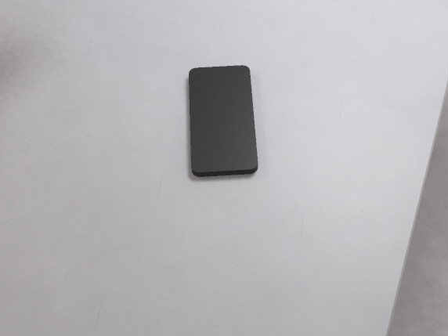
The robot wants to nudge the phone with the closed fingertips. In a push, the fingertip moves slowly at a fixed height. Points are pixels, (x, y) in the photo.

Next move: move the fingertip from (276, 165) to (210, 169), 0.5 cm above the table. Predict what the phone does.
It slides, and turns clockwise by about 30° (seen from above).
